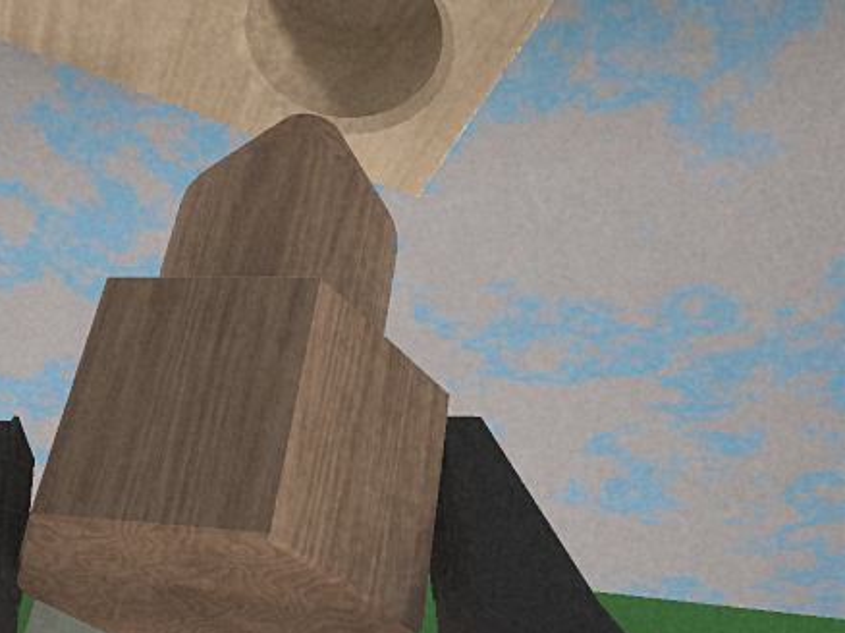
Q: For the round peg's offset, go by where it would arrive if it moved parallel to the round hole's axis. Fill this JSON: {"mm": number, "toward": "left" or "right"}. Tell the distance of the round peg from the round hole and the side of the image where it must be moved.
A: {"mm": 1, "toward": "right"}
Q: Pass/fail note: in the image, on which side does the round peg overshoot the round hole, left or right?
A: Left
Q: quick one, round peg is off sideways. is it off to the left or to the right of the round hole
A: to the left
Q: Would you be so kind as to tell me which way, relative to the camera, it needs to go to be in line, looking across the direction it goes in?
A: Toward the camera
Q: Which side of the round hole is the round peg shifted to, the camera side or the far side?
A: The far side, 2 mm.
